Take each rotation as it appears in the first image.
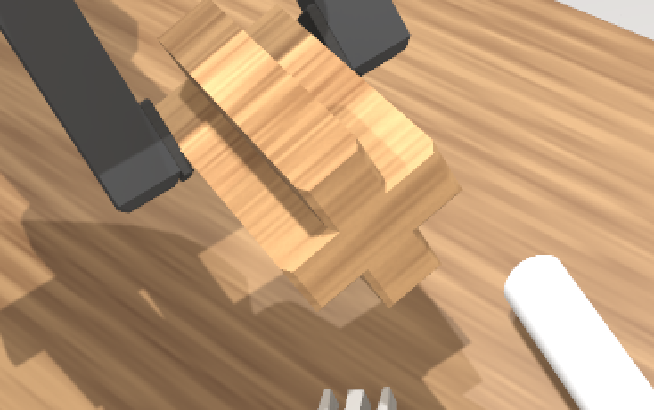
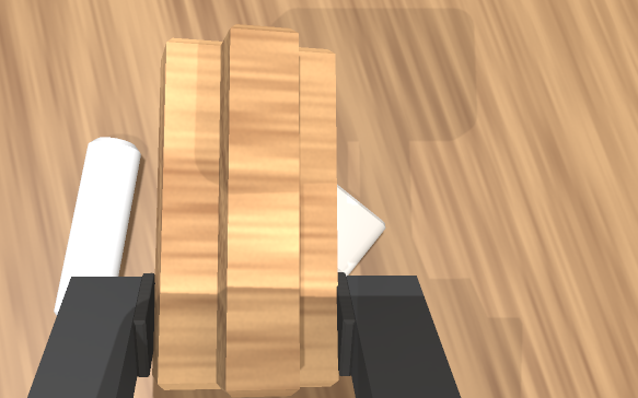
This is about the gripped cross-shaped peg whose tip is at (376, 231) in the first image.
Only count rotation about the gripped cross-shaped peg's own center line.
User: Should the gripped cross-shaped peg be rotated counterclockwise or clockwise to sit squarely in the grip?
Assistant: clockwise
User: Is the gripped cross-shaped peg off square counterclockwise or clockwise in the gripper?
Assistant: counterclockwise
